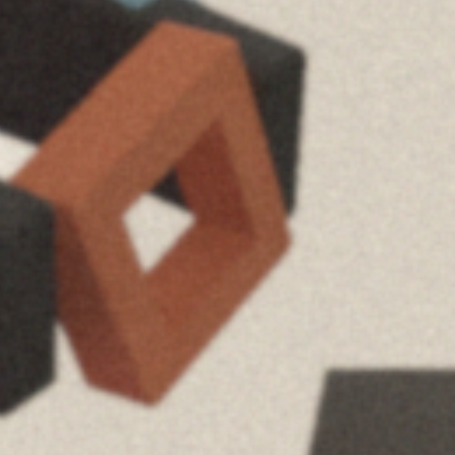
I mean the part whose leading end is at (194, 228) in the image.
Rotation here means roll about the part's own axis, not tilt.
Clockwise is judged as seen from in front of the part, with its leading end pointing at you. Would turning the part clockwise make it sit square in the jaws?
yes
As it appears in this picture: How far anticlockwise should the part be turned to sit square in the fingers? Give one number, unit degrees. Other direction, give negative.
-15
